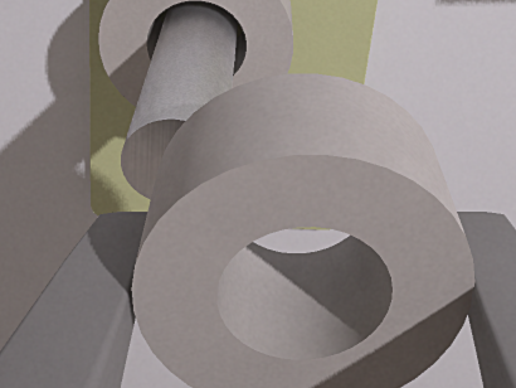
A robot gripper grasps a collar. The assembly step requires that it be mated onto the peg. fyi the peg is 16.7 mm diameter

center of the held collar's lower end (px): (299, 196)
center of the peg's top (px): (172, 162)
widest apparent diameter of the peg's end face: 104 px
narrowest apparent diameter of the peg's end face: 84 px
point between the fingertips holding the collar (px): (302, 221)
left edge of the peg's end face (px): (120, 160)
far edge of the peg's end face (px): (171, 204)
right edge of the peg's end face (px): (224, 165)
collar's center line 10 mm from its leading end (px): (302, 248)
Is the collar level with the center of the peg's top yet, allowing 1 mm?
no
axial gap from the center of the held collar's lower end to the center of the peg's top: 11.0 mm
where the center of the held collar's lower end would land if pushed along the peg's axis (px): (296, 149)
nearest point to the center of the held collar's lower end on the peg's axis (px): (162, 210)
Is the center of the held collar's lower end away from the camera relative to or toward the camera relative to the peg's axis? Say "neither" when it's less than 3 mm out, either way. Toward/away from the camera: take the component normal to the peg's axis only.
toward
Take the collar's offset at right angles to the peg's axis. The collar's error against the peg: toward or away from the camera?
Toward
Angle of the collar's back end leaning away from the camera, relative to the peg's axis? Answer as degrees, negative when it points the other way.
0
